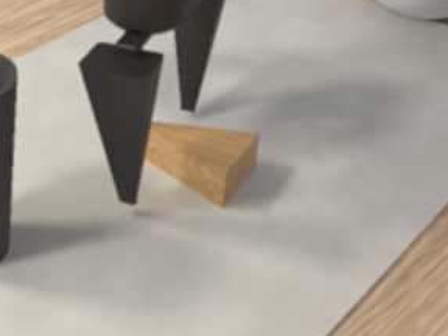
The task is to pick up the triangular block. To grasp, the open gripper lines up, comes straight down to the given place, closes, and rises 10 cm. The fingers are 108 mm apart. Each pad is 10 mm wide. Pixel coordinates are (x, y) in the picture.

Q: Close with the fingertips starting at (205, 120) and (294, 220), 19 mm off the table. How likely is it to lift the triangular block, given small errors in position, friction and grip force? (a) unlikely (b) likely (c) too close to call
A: c
